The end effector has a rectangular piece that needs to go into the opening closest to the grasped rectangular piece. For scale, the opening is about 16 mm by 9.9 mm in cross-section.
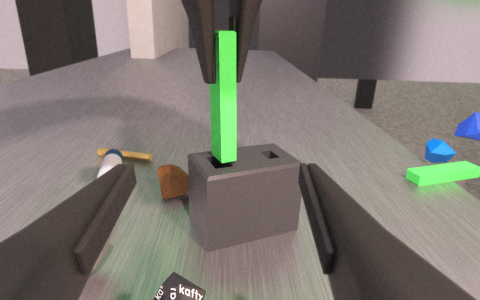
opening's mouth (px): (219, 161)
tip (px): (223, 158)
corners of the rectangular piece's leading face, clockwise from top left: (213, 155), (225, 153), (234, 161), (222, 163)
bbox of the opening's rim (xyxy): [205, 155, 233, 168]
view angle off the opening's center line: 66°
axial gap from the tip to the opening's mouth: 2 mm
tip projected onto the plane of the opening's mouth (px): (223, 161)

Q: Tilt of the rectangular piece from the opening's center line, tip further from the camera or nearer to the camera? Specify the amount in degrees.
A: nearer, 1°

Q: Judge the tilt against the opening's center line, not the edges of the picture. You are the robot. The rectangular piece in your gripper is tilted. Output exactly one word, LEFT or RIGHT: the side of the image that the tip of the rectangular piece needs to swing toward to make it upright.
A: LEFT

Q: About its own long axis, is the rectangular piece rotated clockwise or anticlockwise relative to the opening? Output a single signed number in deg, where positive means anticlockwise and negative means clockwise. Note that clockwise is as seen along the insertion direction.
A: 1

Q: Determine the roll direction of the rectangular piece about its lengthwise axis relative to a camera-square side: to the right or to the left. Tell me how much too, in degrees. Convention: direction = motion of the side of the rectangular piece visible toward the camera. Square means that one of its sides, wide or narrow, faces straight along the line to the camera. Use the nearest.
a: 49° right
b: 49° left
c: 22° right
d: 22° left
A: c

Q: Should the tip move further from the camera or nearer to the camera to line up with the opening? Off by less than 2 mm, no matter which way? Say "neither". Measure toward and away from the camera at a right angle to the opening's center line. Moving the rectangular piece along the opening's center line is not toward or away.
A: neither
